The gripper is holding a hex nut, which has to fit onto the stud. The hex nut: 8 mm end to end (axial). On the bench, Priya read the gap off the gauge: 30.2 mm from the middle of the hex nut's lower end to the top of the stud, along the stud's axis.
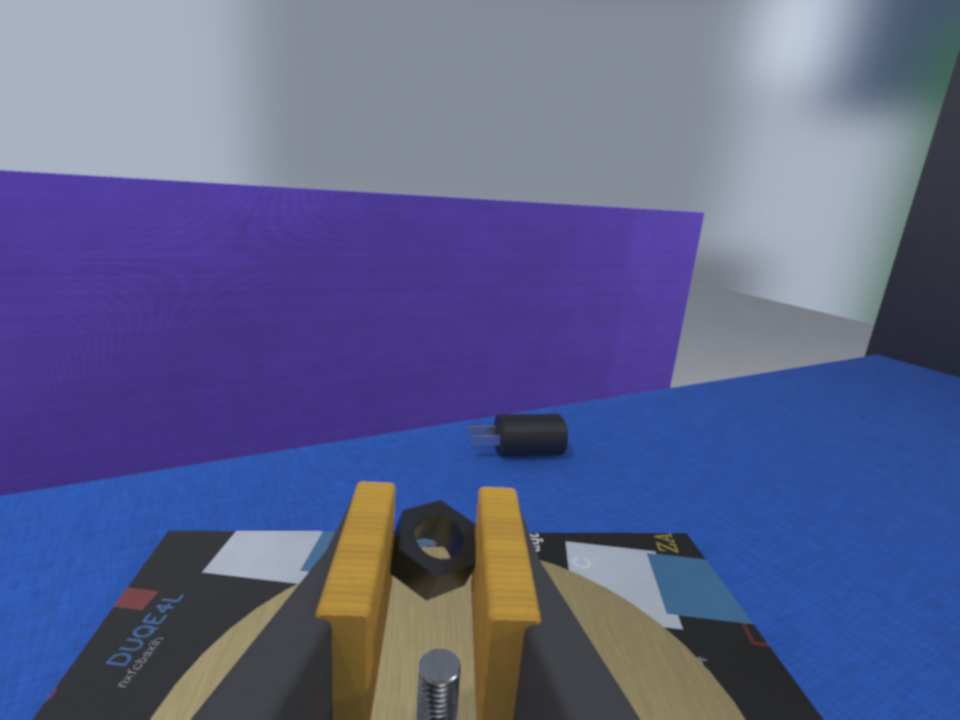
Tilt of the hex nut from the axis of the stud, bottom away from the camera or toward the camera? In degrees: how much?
Away, 17 degrees
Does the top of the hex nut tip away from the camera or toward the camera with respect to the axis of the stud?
Toward
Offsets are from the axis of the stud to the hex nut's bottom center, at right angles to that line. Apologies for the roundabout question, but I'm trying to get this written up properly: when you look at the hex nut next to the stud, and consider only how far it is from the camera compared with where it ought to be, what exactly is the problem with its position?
It's too close to the camera
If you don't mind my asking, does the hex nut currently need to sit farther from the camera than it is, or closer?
farther
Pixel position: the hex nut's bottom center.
(427, 560)
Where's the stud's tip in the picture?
(440, 664)
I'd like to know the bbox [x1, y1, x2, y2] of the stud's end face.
[419, 647, 460, 682]
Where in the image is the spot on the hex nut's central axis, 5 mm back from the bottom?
(434, 546)
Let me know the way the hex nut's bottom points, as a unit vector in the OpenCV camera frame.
[-0.33, 0.77, 0.54]
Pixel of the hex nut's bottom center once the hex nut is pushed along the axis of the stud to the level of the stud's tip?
(421, 671)
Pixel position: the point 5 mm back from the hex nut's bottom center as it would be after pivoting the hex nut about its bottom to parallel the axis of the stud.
(428, 540)
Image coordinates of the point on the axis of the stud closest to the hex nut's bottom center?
(447, 554)
